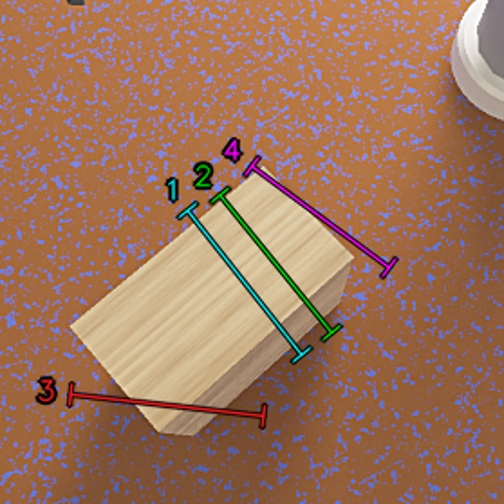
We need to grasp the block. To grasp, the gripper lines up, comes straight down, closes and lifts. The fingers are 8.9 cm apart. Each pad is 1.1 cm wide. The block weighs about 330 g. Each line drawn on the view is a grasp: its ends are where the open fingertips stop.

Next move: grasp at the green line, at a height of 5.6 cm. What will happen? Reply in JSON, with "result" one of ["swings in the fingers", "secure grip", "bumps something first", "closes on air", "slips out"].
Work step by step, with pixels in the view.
Open fingertips: [220, 195] and [331, 332]
Way in: clear.
The fingers overlap it by 2.6 cm from their tips.
Width at the pads: 6.0 cm
Once gripped, the pads press on it about 5° from head-on.
Weight: about 330 g
Center of mass: [225, 312], 3.3 cm horizontally from the middle of where it's gripped
The pads can hold that.
Answer: {"result": "secure grip"}
